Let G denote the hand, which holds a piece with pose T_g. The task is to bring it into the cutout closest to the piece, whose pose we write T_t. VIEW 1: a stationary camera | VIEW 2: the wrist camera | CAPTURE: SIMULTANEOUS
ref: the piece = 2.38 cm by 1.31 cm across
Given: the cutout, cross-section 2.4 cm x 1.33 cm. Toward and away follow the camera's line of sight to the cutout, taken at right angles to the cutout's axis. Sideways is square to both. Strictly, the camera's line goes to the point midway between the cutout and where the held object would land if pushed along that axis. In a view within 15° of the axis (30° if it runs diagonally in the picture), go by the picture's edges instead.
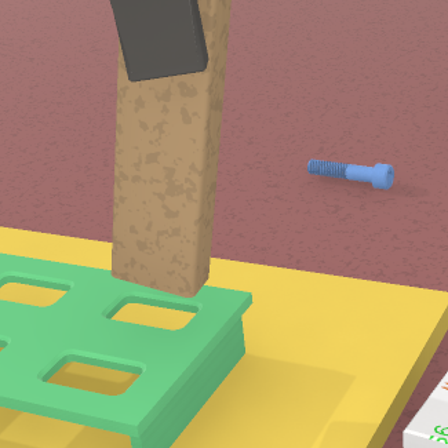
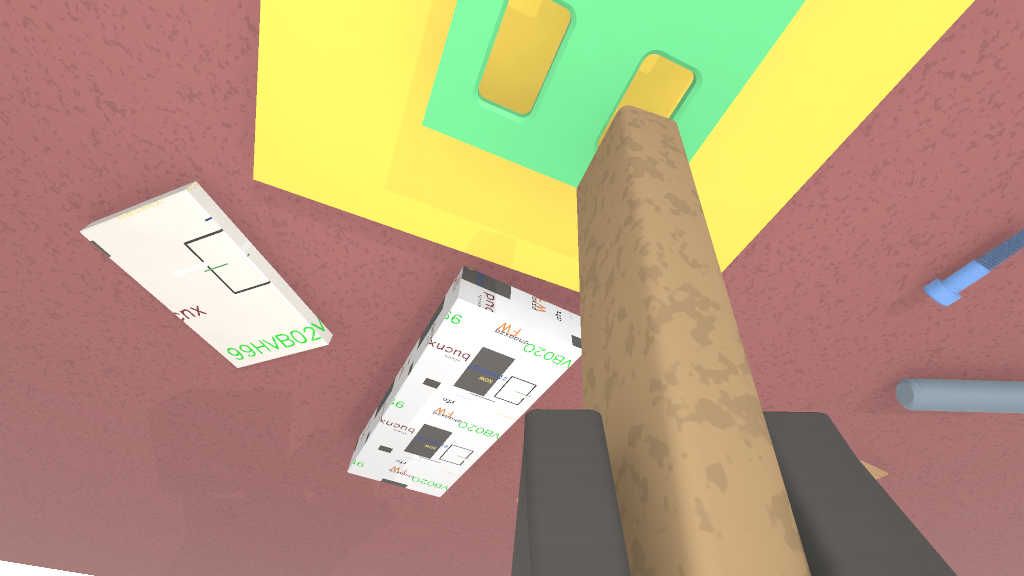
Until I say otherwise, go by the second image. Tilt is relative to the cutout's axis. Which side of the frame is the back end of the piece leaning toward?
Left

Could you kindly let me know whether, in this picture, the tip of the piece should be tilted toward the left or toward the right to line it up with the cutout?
The tip should be tilted toward the left.

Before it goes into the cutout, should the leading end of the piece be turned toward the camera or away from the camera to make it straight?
away

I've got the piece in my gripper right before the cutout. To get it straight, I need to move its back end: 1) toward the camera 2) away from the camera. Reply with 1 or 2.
1

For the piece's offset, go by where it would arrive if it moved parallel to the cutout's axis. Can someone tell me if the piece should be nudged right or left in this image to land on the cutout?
It should be nudged right.

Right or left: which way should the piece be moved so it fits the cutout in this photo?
right

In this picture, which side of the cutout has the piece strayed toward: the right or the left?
It has strayed toward the left.

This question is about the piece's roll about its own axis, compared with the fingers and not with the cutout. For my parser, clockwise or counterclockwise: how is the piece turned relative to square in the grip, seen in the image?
clockwise

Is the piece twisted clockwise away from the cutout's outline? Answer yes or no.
No

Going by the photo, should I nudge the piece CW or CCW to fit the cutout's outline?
Nudge it 4.9° CW.

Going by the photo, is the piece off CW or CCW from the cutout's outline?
It's off 4.9° CCW.

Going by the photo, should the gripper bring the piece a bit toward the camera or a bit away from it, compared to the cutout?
A bit toward the camera, 0.7 mm.

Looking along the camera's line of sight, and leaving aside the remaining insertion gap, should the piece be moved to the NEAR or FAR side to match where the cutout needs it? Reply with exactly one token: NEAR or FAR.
NEAR

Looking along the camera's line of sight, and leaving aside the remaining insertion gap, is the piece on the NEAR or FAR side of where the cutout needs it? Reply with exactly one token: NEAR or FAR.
FAR
